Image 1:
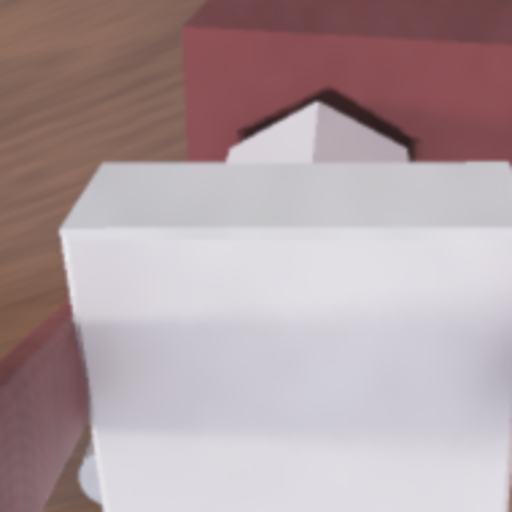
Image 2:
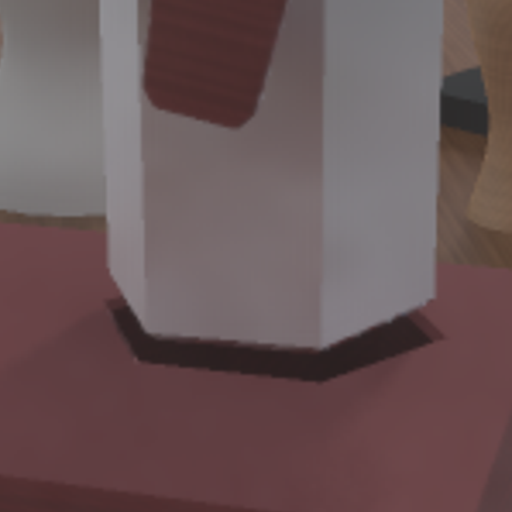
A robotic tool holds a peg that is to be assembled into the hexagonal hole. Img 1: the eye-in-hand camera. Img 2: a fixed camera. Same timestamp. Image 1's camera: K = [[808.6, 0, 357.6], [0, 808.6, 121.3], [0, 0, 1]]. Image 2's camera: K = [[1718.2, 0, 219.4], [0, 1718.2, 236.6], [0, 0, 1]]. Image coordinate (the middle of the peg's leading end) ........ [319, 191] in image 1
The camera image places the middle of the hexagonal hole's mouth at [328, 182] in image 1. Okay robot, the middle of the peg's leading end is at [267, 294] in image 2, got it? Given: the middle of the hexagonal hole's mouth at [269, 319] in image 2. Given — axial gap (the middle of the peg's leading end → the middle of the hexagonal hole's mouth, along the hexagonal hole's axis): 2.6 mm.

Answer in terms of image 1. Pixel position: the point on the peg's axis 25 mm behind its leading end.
[314, 259]

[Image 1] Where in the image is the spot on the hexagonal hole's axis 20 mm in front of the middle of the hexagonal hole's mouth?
[318, 233]

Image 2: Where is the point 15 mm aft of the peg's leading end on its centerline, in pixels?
[267, 172]

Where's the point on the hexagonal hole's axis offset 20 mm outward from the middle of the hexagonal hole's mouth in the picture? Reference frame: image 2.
[272, 153]

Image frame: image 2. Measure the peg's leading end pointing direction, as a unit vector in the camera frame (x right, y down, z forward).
[0.01, 0.94, 0.34]

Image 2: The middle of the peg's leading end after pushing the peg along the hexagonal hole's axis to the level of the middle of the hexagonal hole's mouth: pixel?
[267, 314]

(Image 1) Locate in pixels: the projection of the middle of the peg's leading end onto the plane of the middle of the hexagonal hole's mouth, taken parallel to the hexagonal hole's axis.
[320, 185]

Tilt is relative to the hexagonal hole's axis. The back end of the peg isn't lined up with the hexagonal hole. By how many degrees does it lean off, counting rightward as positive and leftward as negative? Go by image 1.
+4°

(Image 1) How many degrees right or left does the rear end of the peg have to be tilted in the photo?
4° left.

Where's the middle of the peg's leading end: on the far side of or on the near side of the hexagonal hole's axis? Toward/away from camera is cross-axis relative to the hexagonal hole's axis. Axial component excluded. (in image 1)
Far side

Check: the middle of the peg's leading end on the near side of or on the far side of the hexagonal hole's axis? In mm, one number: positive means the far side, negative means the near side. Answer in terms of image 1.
+0.9

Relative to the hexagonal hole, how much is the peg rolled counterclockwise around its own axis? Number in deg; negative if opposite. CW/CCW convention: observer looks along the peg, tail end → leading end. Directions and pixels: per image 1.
+2

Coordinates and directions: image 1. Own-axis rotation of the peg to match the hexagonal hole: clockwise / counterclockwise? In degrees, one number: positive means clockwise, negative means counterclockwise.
+2
